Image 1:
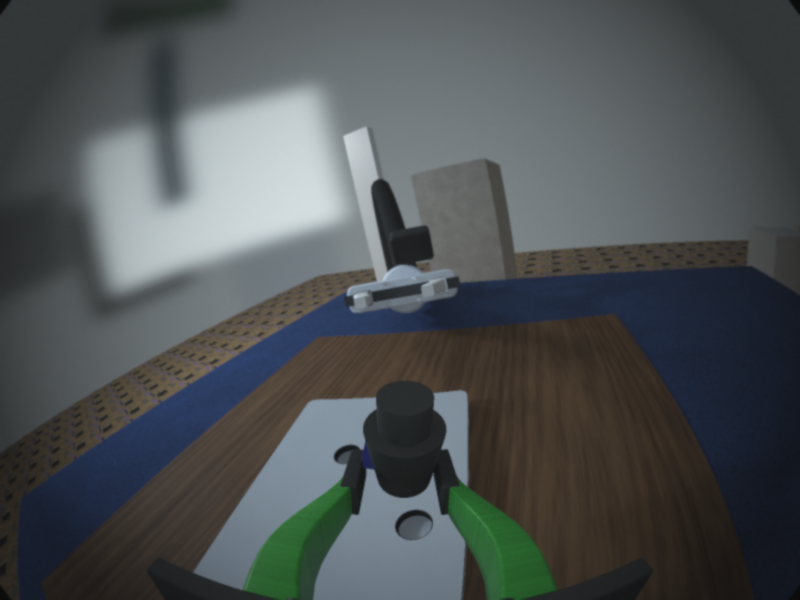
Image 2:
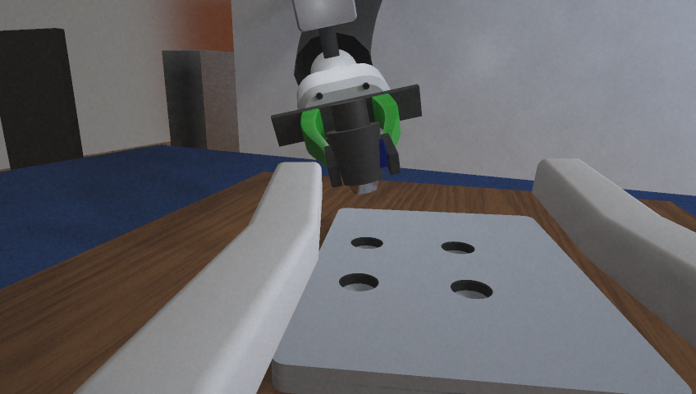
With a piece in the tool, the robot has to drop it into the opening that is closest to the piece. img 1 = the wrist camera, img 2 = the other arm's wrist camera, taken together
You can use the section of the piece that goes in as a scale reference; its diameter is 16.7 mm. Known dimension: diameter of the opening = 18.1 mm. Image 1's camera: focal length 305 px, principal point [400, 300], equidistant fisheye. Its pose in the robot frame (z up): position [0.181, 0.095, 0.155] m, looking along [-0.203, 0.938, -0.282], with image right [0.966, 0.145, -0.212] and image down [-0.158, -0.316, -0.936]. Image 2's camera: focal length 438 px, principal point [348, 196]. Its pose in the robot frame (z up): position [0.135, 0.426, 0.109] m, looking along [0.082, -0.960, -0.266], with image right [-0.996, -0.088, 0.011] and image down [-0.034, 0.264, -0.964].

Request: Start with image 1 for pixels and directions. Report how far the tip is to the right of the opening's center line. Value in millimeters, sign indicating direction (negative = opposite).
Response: 2.2

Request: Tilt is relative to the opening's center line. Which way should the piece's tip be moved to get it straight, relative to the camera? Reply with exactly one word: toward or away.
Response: toward

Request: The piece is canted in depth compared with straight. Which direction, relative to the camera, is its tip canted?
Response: Away from the camera

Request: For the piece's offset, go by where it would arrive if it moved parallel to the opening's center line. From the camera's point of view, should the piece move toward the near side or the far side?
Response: Toward the near side.

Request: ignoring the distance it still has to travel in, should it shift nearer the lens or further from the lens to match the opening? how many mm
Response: nearer the lens, 1.3 mm

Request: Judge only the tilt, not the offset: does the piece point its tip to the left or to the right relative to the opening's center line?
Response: Left

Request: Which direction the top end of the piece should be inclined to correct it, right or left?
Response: It should be inclined to the left.
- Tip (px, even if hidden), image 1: [403, 485]
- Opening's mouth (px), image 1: [413, 524]
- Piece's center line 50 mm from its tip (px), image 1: [405, 400]
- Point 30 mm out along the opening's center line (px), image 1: [401, 492]
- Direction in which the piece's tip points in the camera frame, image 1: [0.00, 0.94, 0.33]
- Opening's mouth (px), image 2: [366, 242]
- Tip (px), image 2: [365, 190]
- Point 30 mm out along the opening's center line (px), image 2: [368, 194]
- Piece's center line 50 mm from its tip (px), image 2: [347, 104]
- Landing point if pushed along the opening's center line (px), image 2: [364, 243]
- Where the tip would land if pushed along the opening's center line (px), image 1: [417, 521]

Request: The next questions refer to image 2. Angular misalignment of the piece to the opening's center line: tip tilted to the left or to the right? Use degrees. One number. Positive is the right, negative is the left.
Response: 12

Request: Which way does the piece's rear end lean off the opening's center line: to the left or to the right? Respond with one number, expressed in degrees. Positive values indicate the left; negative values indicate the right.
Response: 12
